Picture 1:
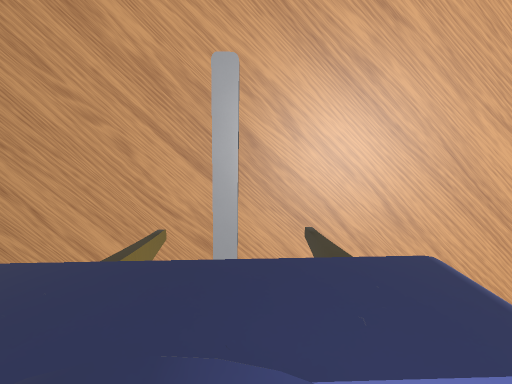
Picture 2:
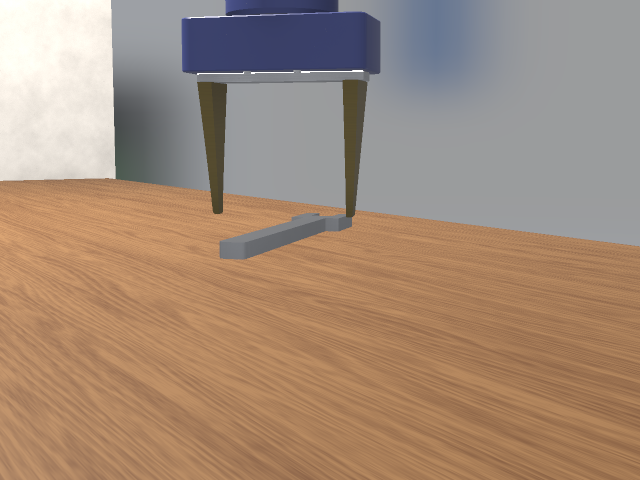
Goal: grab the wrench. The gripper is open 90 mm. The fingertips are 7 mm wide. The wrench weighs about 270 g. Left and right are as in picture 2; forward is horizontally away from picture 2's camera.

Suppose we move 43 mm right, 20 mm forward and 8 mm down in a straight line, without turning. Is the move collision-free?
Yes.
